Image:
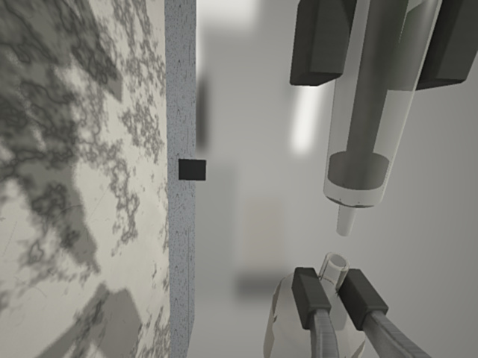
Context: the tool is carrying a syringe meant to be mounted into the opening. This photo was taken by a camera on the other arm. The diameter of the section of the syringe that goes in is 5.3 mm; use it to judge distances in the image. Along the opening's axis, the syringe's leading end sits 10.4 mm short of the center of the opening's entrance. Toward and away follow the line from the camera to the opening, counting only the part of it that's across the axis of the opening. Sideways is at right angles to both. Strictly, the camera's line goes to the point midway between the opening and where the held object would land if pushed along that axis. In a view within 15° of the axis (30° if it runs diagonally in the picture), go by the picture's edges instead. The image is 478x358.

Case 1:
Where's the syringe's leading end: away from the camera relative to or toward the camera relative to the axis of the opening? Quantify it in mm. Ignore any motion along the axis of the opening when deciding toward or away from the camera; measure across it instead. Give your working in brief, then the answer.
Tip at (343, 232), opening at (337, 260)
Gap along the axis ≈ 10.4 mm
Pushed straight in, it lands at (334, 252)
Its miss has a component of 5.7 px away from the camera
Scale that way ≈ 1.83 px/mm
Offset = 5.7 / 1.83 = 3.1 mm
Answer: away, 3.1 mm
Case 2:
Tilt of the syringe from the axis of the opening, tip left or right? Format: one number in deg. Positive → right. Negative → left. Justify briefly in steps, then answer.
Tip at (343, 232)
50 mm back along its center line: (376, 63)
If it were straight, that would be at (411, 61)
The difference has a component of 33.4 px left
At about 5.52 px/mm, that's 33.4 / 5.52 = 6.1 mm
Its back end leans asin(6.1 / 50) = 7° that way, so its tip points right
Answer: 7
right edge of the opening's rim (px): (346, 264)
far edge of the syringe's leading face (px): (344, 228)
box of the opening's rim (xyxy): [329, 254, 346, 267]
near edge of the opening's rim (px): (335, 265)
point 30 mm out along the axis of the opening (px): (368, 188)
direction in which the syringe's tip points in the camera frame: [0.12, 0.87, 0.49]
